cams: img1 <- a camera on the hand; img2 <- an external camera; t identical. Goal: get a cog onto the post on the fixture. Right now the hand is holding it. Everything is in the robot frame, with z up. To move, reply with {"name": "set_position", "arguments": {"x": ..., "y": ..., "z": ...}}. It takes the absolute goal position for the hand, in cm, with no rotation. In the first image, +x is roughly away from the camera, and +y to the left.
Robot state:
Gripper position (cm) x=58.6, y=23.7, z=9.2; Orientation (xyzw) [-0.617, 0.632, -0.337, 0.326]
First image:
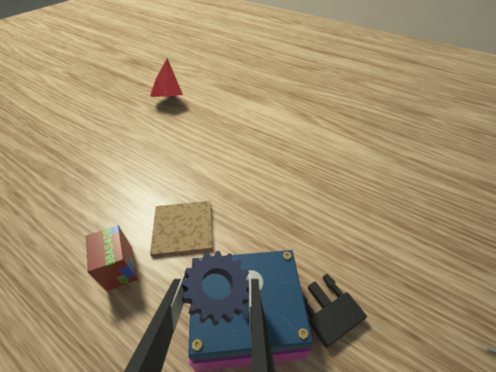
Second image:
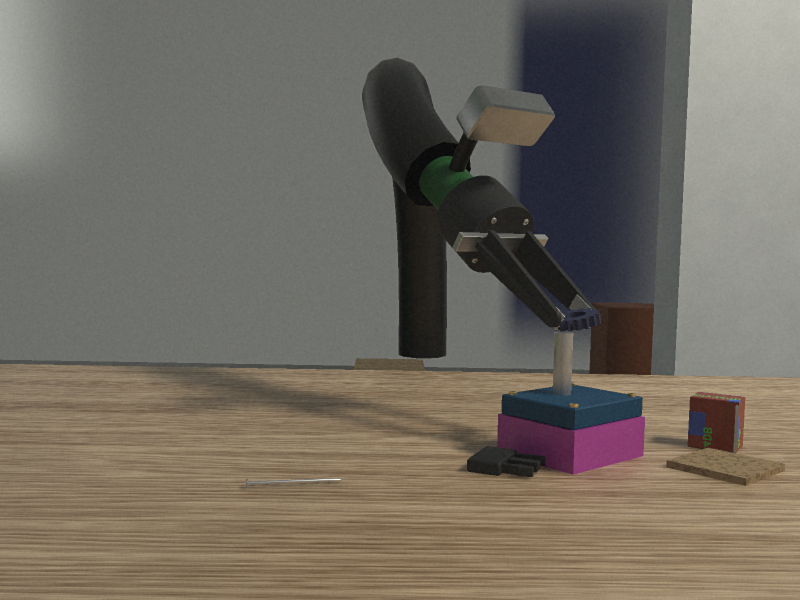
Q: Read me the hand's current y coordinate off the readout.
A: 23.7

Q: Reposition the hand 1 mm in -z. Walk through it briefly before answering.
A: Now at x=58.6, y=23.7, z=9.2
Move by x=0.0, y=0.0, z=-0.1
x: 58.6 + 0.0 = 58.6
y: 23.7 + 0.0 = 23.7
z: 9.2 - 0.1 = 9.1
Answer: {"name": "set_position", "arguments": {"x": 58.6, "y": 23.7, "z": 9.1}}
